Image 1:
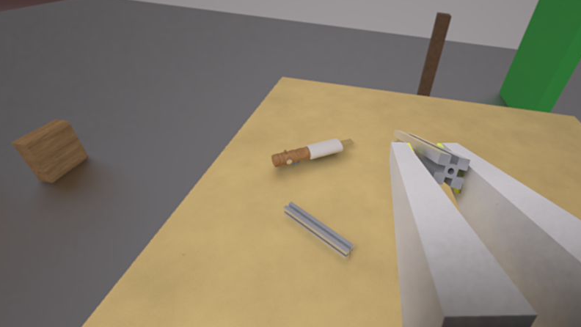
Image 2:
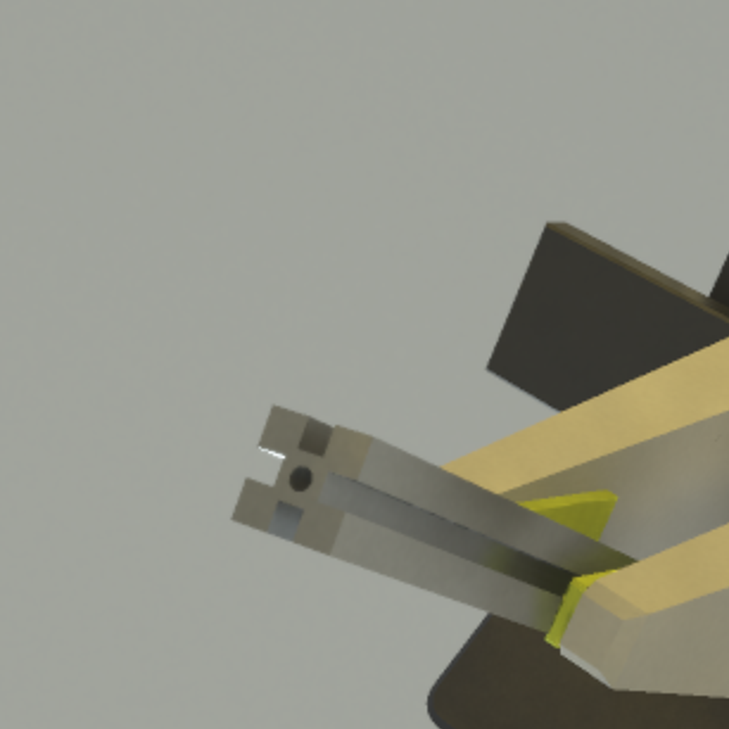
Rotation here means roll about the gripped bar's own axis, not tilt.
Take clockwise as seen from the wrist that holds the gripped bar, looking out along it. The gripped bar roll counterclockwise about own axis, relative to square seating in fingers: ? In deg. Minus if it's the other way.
-12.9

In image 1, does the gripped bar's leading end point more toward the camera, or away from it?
Away
